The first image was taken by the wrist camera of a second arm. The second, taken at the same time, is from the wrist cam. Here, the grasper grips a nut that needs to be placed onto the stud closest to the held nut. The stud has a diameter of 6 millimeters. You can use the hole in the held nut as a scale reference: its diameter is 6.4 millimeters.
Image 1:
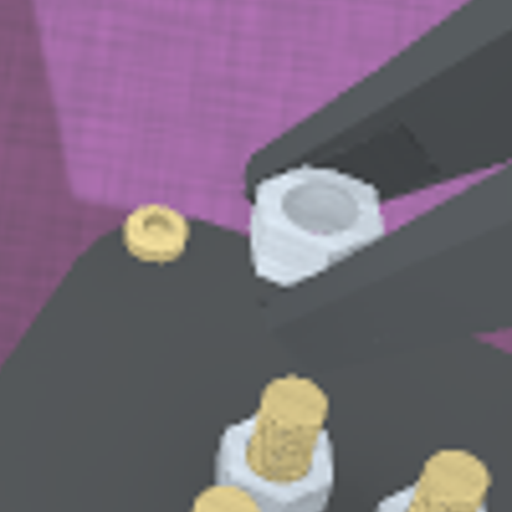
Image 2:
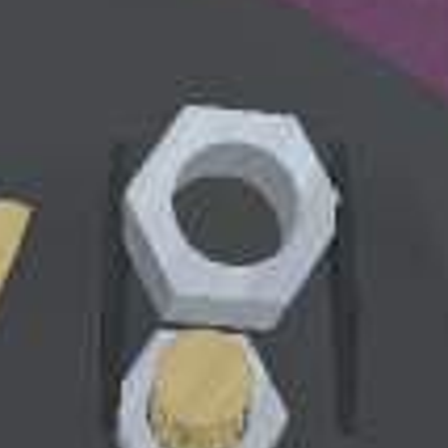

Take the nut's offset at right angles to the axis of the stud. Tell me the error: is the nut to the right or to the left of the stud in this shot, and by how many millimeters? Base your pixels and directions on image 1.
To the left, 2 millimeters

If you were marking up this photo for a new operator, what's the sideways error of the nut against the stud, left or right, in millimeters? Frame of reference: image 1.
Left, 2 mm

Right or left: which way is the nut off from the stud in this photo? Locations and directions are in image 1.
It's off to the left.

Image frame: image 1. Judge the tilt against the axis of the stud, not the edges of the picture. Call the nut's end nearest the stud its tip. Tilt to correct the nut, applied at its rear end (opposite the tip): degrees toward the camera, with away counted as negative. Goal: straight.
6°

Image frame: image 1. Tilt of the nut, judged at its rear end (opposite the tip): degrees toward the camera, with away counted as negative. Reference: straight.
-6°

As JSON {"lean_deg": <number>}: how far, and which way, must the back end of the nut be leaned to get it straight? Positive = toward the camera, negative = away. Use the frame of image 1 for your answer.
{"lean_deg": 6}

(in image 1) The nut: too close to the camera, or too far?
Too close

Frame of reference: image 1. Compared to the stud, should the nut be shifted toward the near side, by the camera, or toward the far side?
Toward the far side, 1 mm.

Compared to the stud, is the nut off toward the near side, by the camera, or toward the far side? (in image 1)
Toward the near side, 1 mm.
